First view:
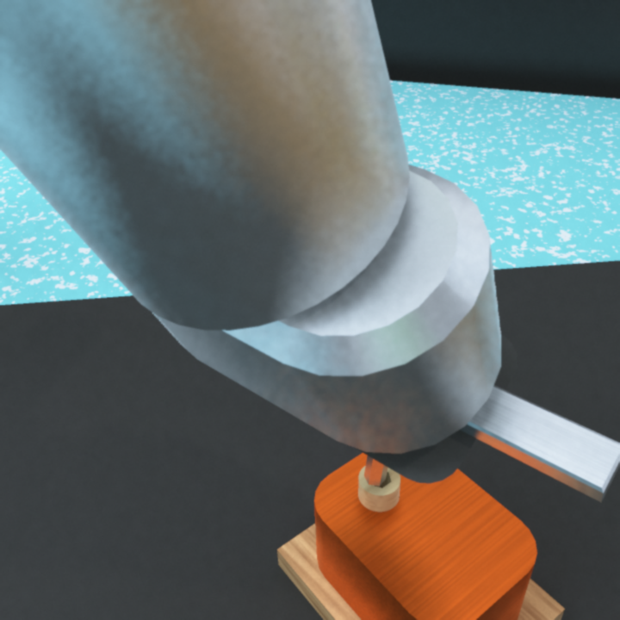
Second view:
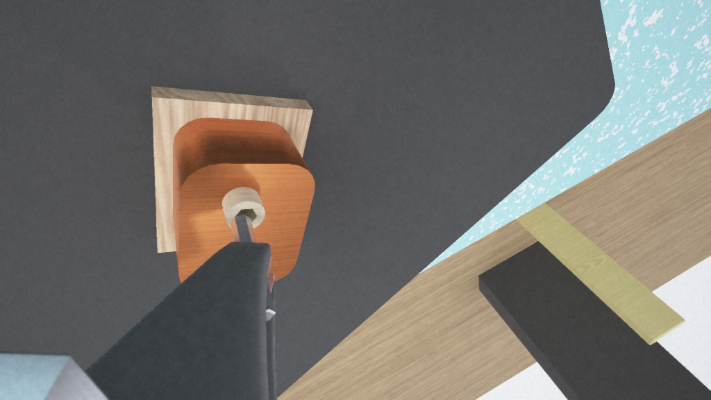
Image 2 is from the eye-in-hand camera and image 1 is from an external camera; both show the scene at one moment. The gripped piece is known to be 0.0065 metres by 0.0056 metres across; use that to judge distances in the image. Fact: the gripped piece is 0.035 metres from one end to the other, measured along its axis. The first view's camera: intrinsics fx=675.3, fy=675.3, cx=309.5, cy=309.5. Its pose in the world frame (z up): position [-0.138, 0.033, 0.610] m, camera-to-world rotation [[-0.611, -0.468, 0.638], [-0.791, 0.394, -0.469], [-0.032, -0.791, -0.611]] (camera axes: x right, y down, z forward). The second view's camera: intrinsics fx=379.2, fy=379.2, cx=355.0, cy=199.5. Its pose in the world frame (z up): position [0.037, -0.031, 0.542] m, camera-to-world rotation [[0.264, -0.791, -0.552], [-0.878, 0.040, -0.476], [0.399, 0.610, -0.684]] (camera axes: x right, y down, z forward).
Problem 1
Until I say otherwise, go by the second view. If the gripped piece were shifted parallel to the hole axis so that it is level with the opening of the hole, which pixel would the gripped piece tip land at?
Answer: (239, 217)
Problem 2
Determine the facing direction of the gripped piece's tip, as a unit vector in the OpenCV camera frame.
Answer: [-0.36, -0.70, 0.62]
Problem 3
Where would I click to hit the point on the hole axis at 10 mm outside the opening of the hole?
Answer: (252, 237)
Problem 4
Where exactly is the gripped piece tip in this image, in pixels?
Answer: (240, 220)
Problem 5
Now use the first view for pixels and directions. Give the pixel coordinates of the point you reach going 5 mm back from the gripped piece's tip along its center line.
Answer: (376, 468)
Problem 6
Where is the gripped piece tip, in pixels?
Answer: (374, 478)
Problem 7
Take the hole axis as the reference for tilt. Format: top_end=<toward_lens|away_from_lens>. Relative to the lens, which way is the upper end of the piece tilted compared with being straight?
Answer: top_end=toward_lens
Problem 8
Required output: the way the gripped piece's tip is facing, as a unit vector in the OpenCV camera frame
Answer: [-0.04, 0.73, 0.68]
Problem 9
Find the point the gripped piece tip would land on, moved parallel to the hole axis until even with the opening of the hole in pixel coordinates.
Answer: (374, 481)
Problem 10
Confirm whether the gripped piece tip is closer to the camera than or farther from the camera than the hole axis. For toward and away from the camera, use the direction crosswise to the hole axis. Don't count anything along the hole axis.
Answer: closer
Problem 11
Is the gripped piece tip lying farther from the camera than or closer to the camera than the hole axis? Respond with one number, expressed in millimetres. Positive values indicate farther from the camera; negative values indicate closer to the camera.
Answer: -1
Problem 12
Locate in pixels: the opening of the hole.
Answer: (379, 478)
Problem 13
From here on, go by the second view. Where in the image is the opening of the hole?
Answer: (246, 216)
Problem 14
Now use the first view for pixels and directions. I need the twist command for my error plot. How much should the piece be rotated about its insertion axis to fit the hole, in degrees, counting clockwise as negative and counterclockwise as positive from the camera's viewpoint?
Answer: -13°
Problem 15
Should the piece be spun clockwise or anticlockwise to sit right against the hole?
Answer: clockwise
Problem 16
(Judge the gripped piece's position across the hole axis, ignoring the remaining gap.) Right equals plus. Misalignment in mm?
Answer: -1 mm
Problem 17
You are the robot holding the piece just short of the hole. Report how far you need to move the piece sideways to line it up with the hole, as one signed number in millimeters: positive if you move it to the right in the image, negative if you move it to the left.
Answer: +1 mm
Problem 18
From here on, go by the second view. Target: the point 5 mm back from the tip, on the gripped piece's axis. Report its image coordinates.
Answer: (243, 232)
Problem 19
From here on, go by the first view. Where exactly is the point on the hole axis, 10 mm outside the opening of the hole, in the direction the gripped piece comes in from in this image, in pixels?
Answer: (380, 456)
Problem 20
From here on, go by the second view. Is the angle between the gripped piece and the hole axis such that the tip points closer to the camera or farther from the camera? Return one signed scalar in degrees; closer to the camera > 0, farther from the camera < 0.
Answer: 6
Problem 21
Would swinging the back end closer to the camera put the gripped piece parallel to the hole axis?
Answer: yes
